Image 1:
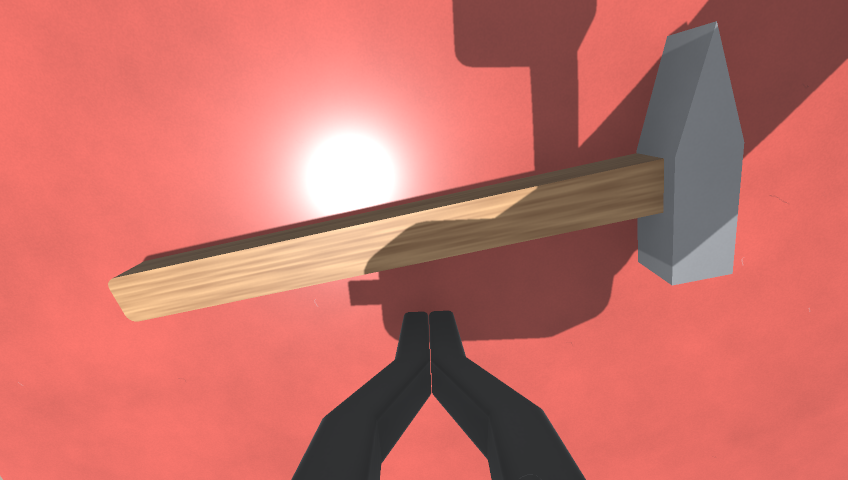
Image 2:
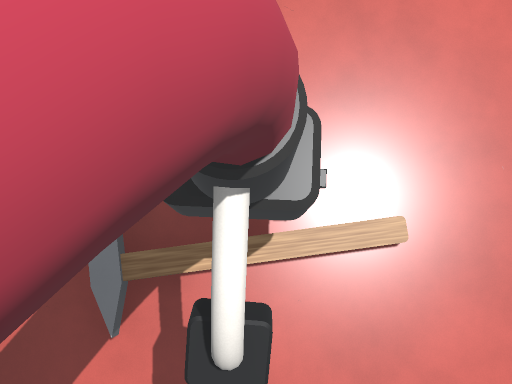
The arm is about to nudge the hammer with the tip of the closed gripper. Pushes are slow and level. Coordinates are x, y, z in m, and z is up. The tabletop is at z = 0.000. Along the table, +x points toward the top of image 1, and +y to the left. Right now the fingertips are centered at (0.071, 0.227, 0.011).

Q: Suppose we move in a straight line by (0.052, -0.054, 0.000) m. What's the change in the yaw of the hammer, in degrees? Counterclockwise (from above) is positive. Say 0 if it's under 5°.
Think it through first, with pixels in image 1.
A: The push goes from (429, 330) to (582, 205).
In image 1, it goes mostly right.
The center of mass is at (639, 192).
The push's line passes above the center of mass.
Pushing right, above the center of mass, turns it clockwise.
Answer: -22
